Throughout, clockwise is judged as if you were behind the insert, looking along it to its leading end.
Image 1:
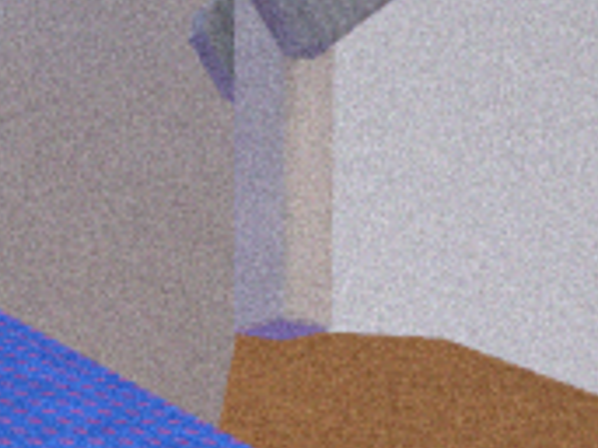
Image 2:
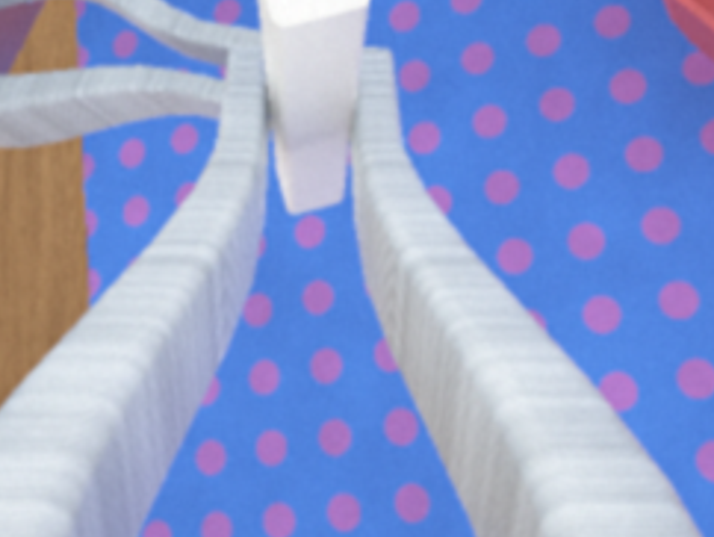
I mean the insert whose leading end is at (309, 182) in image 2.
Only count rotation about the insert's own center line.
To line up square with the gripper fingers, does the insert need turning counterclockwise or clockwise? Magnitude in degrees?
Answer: Clockwise, 16 degrees

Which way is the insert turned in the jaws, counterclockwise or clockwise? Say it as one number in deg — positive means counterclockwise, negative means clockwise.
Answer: 16
